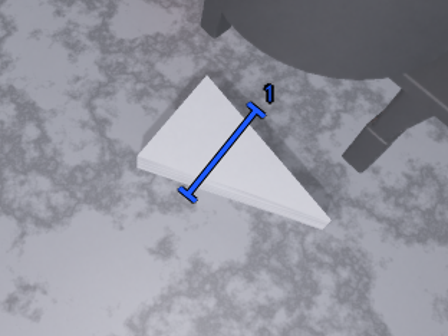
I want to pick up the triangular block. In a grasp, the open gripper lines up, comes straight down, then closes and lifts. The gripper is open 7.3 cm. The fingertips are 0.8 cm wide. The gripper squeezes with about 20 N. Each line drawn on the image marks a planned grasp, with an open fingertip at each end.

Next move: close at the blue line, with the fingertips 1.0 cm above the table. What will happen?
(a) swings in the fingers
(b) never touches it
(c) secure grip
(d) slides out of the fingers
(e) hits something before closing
c
